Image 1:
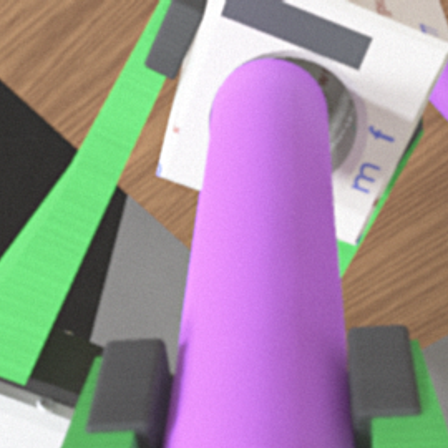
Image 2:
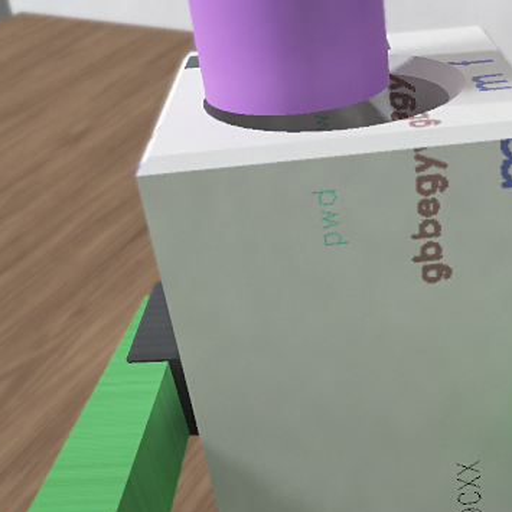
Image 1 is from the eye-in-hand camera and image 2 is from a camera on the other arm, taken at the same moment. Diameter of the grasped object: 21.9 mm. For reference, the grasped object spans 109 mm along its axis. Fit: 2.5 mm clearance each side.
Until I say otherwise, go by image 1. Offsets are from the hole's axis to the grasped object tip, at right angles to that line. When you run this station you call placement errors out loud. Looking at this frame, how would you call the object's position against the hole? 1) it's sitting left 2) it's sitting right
1
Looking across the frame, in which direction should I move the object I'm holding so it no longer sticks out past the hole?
To the right.
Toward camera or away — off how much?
3 mm toward the camera.
